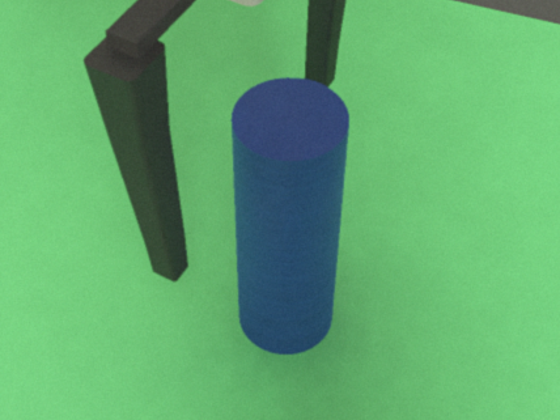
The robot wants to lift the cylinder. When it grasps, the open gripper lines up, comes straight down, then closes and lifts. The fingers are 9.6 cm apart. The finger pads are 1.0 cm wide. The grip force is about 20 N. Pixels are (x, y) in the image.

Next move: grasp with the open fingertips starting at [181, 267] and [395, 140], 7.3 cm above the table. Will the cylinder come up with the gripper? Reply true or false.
true
